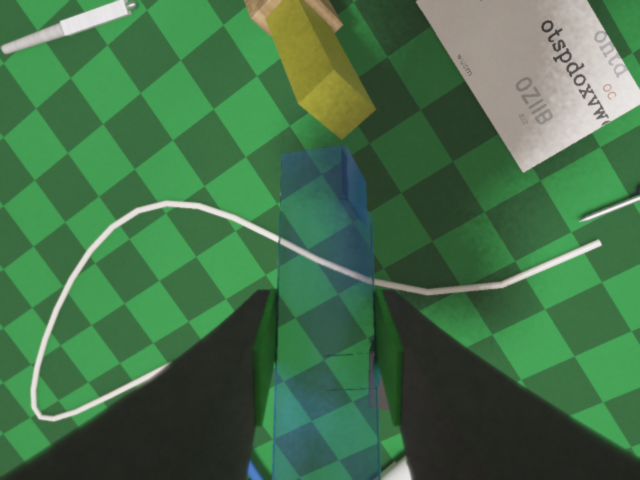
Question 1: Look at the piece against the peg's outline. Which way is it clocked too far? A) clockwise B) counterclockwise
A
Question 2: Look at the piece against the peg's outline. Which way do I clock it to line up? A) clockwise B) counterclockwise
B
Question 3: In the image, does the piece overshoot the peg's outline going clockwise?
Yes.
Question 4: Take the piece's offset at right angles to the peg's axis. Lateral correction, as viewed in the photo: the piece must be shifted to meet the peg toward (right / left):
Right
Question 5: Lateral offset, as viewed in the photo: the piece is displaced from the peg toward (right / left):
Left
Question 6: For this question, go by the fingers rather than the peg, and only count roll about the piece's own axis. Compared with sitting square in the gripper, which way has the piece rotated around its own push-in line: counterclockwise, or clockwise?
It has rotated counterclockwise, by 17 degrees.
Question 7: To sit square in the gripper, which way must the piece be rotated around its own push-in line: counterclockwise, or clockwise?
It must be rotated clockwise, by 17 degrees.
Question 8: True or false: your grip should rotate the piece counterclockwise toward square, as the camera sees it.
False
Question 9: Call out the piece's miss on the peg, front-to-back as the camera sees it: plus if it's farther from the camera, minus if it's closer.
+8.2 mm
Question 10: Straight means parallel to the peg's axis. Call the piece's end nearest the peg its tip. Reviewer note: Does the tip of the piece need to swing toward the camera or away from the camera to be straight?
The tip needs to swing 19° away from the camera.
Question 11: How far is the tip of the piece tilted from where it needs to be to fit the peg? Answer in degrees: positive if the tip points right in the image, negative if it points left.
+20°
